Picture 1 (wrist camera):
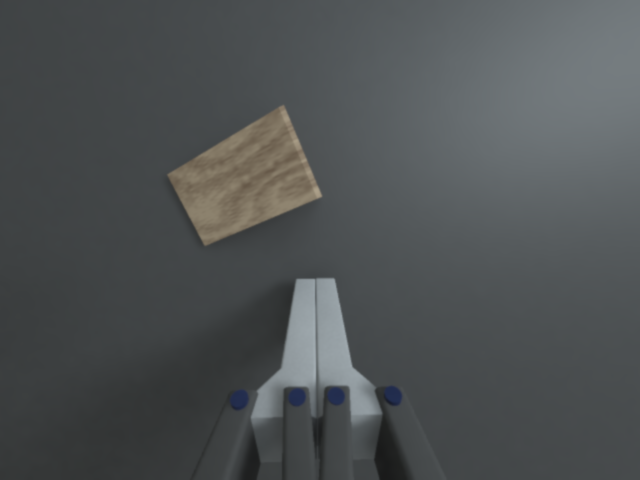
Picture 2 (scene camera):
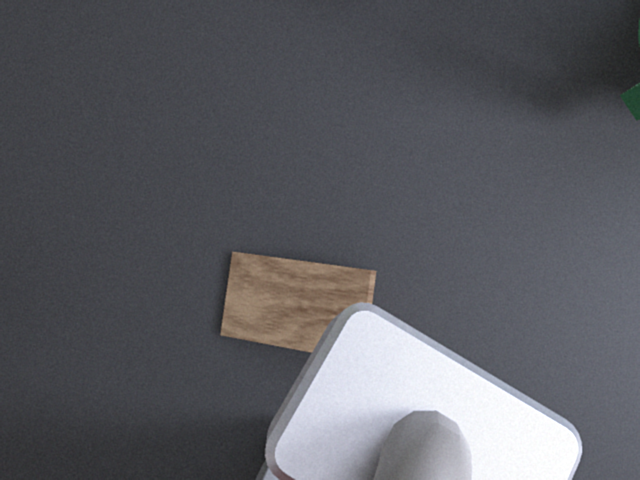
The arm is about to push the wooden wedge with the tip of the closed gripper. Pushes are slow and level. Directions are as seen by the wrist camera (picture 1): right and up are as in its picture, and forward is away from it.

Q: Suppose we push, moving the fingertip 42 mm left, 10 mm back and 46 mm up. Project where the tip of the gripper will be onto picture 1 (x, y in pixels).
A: (221, 200)

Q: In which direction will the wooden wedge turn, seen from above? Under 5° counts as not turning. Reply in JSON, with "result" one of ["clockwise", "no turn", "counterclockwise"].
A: {"result": "clockwise"}

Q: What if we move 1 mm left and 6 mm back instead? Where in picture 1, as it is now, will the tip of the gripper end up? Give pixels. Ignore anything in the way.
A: (312, 300)
